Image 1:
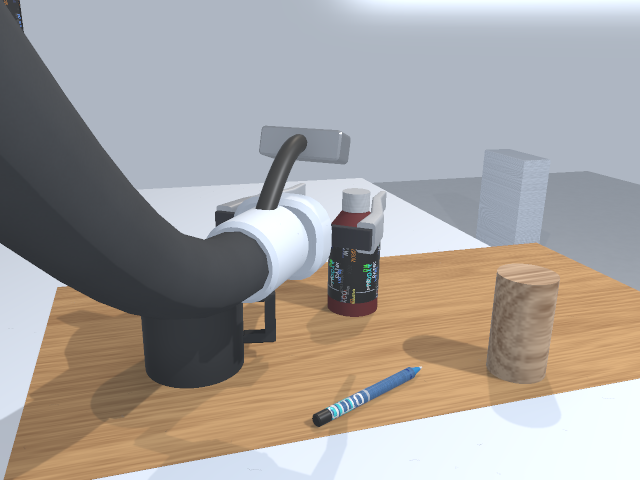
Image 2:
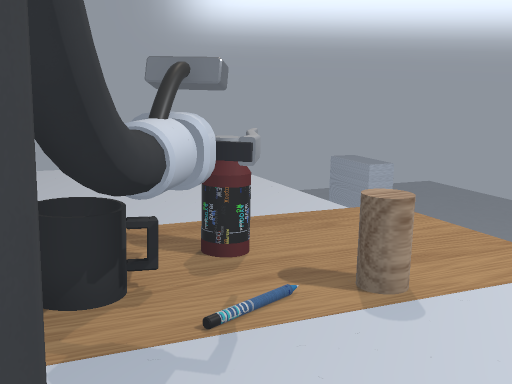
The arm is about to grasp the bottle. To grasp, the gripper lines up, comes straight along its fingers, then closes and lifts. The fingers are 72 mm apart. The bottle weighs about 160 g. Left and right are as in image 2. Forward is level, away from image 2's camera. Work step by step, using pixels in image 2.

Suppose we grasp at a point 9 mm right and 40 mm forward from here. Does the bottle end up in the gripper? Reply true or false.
Open fingertips: (193, 129) and (260, 132)
Their height above the table: 132 mm
Way in: clear.
The fingers overlap it by 3 mm from their tips.
They only catch its edge, so the first finger pushes it aside.
Answer: false
